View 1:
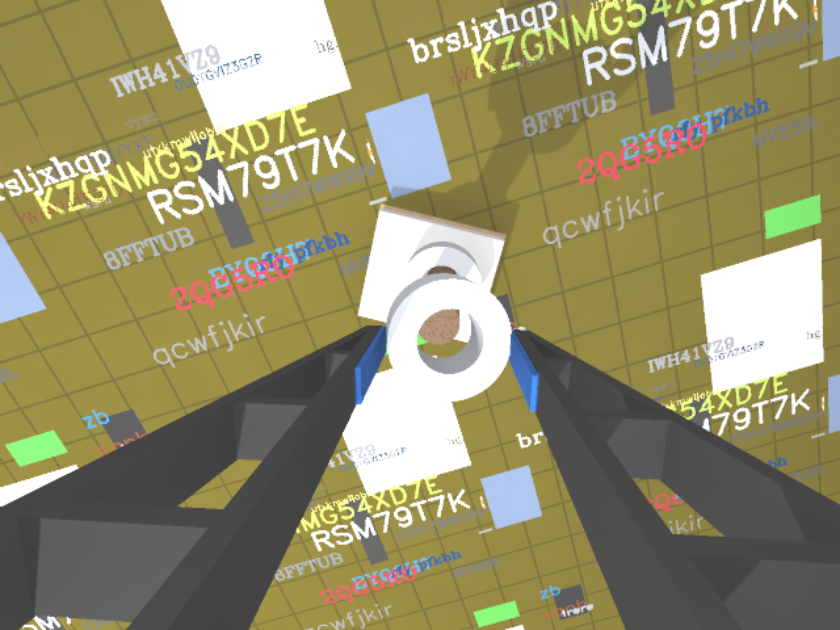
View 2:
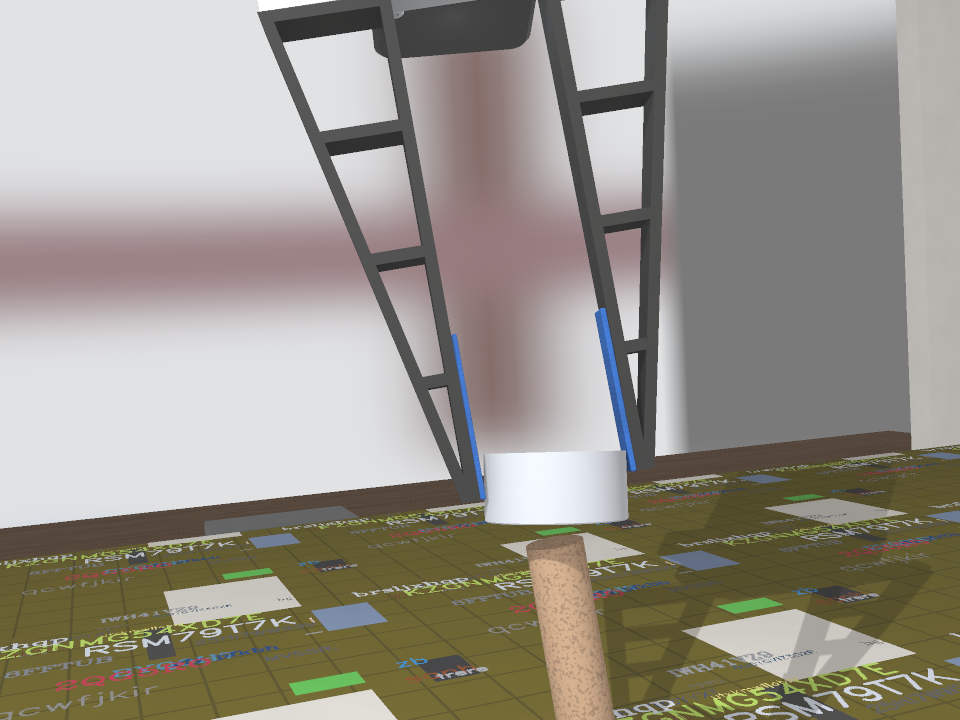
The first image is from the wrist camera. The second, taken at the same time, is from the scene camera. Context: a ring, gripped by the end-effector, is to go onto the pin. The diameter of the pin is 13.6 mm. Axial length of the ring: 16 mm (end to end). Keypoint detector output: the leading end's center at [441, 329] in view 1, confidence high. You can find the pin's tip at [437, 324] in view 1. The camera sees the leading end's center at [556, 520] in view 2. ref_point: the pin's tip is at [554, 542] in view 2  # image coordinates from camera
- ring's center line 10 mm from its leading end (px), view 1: [447, 336]
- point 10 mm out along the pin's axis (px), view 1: [436, 334]
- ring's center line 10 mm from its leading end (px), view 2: [554, 477]
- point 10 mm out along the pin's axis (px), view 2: [547, 500]
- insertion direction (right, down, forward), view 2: [0.17, 0.98, 0.01]
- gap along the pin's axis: 5.0 mm
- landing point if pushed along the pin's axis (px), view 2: [559, 541]
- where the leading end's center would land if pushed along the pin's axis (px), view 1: [442, 323]
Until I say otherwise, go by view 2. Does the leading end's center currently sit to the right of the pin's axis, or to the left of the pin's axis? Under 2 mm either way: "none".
none
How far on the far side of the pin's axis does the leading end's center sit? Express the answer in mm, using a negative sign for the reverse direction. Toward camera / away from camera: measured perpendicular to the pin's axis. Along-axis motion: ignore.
0.2
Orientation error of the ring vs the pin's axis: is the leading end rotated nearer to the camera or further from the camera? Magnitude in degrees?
6.9 deg nearer
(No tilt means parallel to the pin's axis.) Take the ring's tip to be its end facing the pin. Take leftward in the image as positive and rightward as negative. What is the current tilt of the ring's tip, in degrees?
8.3°
